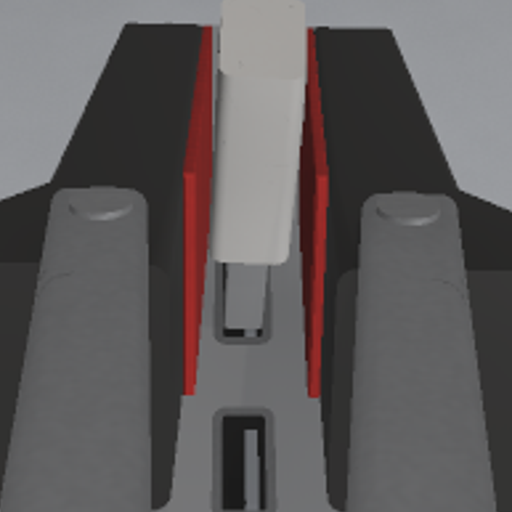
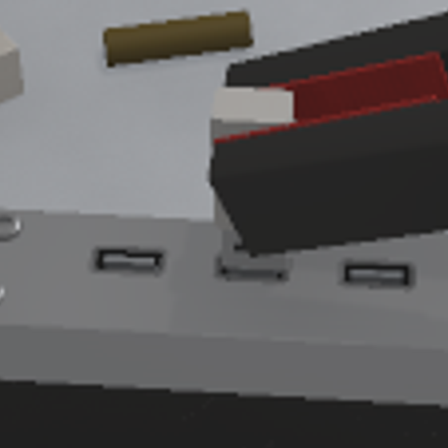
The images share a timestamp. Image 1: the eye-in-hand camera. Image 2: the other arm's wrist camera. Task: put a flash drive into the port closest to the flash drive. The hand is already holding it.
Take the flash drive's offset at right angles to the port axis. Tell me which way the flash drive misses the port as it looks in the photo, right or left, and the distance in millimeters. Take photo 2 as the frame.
Right, 0.7 millimeters
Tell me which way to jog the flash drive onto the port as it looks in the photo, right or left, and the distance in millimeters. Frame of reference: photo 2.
Left, 0.7 millimeters
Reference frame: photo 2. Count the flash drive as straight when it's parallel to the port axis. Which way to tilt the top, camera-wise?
Toward the camera.
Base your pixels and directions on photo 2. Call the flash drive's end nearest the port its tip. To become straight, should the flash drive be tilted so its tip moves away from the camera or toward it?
It should be tilted so its tip moves away from the camera.
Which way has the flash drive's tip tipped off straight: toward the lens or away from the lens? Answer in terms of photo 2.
Toward the lens, by 3°.
